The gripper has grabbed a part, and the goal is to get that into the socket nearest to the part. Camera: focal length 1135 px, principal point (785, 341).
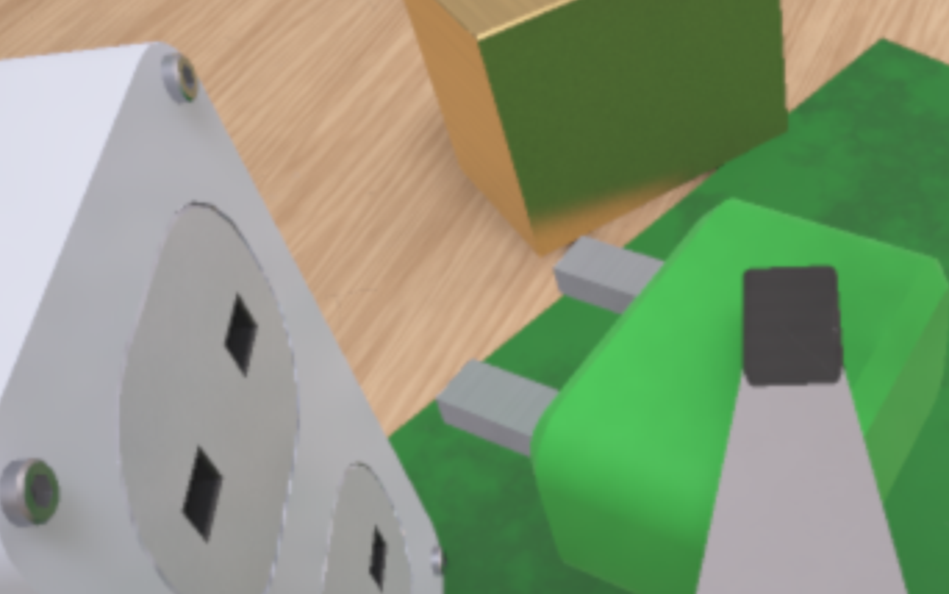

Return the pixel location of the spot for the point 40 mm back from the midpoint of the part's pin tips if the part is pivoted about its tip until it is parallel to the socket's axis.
(858, 276)
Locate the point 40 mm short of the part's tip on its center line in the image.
(833, 437)
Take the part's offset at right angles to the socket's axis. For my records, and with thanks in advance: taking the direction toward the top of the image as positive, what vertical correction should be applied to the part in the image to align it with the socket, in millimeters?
-5.3 mm
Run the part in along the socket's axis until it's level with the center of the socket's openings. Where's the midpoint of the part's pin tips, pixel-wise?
(236, 359)
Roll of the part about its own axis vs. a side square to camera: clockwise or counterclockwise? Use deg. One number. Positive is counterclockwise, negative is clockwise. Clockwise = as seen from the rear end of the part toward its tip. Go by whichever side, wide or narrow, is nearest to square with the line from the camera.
-36
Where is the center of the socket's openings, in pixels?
(223, 409)
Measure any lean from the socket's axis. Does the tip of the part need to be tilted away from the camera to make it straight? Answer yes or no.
no
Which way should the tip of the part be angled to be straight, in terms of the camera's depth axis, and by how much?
Toward the camera, 24°
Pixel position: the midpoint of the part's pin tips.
(513, 322)
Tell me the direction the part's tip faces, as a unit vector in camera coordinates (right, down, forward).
[-0.90, -0.30, 0.32]
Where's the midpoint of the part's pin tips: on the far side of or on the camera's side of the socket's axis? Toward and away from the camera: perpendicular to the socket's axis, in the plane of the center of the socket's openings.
Far side
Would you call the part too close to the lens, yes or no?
No
